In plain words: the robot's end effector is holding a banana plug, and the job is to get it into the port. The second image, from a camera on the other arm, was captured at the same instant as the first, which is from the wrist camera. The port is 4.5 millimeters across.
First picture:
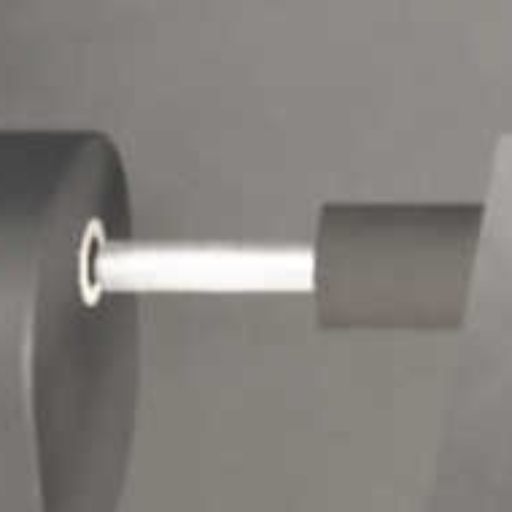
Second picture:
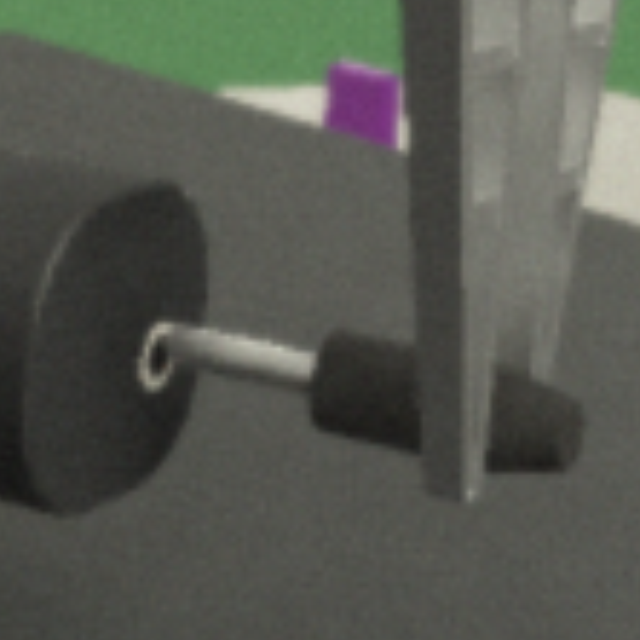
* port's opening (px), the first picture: (92, 261)
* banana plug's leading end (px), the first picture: (99, 266)
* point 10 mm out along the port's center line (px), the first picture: (215, 261)
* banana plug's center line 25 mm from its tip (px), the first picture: (410, 266)
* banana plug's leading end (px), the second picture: (170, 342)
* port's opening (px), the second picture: (158, 356)
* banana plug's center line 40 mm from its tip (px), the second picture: (545, 429)
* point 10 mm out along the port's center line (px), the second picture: (246, 376)
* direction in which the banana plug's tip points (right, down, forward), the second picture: [-0.85, -0.08, 0.52]
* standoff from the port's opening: 1.0 mm
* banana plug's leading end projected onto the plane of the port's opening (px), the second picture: (161, 340)
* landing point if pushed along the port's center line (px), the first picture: (87, 266)
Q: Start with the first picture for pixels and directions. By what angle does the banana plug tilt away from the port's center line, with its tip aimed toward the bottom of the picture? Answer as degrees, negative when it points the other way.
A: 0.0
